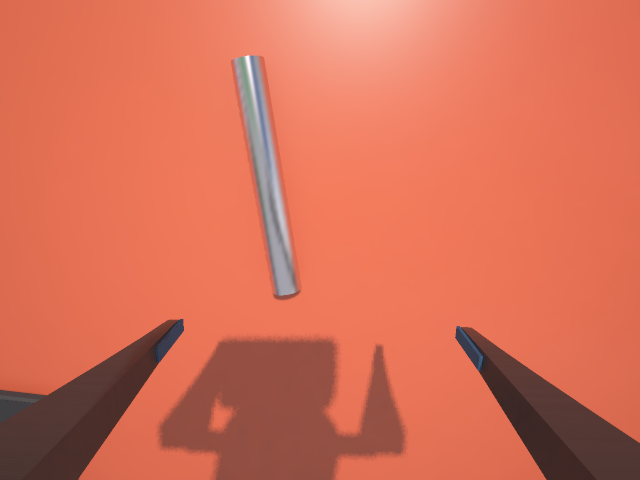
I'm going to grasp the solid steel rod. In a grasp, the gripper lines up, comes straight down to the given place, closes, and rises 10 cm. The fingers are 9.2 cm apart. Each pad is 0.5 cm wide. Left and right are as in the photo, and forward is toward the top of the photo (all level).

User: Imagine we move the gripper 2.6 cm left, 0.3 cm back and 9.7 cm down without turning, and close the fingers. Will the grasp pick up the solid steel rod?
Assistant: No.

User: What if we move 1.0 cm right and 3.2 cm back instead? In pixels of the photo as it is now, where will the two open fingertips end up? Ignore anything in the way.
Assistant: (217, 407) and (475, 413)

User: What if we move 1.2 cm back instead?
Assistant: (186, 357) and (452, 364)
